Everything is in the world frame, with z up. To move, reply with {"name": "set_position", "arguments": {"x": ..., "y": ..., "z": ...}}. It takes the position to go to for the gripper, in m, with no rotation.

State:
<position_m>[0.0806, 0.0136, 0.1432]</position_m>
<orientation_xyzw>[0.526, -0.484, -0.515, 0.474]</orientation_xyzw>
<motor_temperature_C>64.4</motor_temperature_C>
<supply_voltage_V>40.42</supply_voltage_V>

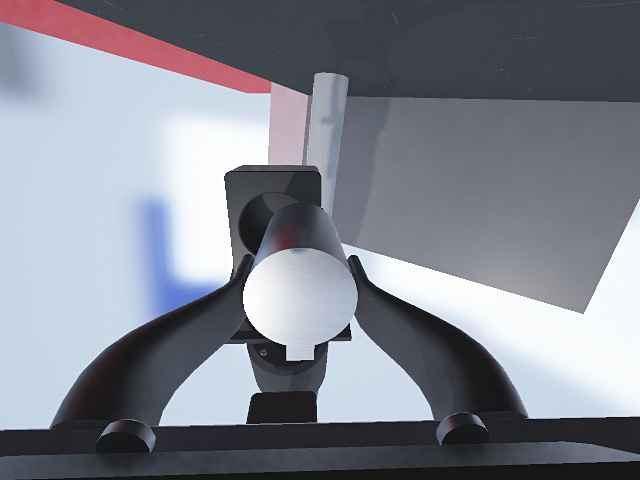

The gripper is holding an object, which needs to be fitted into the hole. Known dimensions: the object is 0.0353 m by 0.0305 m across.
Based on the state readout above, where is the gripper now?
[0.0806, 0.0136, 0.1432]
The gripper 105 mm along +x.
{"name": "set_position", "arguments": {"x": 0.1856, "y": 0.0136, "z": 0.1432}}
